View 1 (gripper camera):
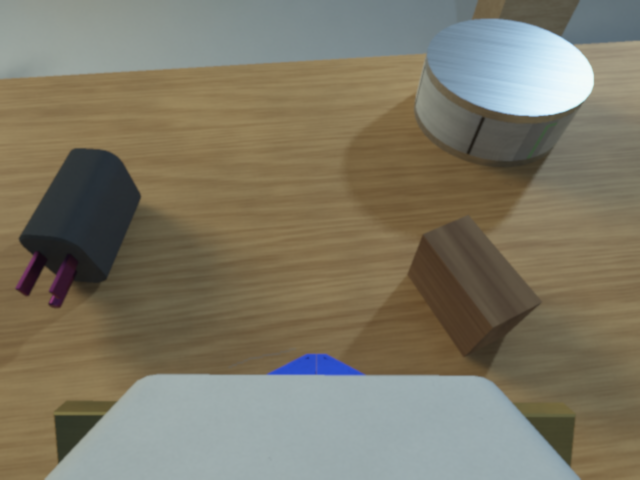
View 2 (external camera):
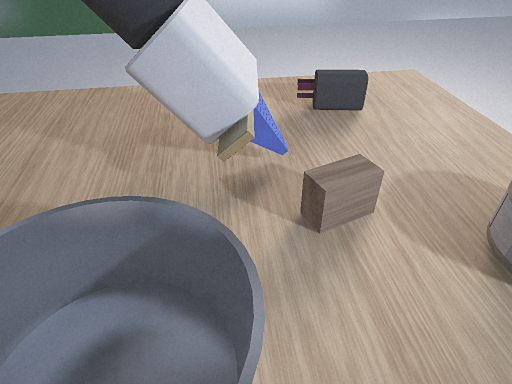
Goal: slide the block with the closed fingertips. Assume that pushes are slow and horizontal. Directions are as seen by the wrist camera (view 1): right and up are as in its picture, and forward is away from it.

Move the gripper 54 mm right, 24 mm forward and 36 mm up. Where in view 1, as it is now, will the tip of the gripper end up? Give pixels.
(443, 261)

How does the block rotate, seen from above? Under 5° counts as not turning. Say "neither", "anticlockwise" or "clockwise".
clockwise
